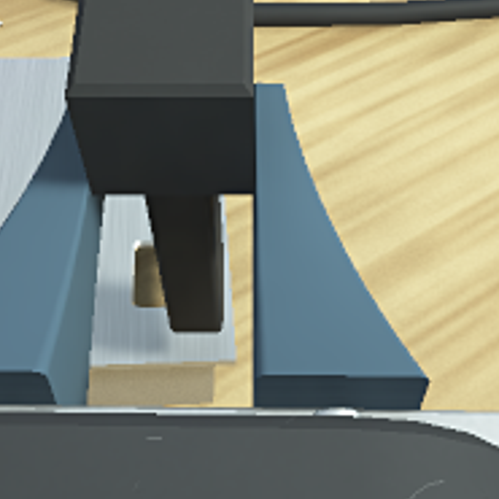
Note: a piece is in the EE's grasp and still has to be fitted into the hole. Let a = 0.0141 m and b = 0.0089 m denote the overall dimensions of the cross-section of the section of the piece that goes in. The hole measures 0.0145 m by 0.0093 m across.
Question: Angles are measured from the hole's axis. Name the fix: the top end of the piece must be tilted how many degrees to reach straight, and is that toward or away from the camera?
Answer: 13 degrees away from the camera
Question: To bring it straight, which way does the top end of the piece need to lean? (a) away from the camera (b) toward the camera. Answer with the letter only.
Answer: a
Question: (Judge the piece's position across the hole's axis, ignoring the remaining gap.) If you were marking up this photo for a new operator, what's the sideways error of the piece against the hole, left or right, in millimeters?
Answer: Right, 7.0 mm
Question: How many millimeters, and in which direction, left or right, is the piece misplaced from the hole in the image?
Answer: 7.0 mm, right
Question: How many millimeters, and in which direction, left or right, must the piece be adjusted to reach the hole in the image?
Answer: 7.0 mm, left
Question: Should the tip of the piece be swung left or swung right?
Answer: It should be swung left.
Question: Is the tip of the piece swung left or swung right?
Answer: It's swung right.
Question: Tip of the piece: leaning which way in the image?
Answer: Right
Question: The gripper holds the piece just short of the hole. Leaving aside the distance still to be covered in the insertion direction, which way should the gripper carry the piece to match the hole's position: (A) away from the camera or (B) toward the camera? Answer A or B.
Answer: A
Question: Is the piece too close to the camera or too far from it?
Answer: Too close
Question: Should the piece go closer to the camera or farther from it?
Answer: Farther
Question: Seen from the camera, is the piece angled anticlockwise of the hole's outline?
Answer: No
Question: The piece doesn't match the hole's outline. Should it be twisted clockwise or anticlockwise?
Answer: anticlockwise
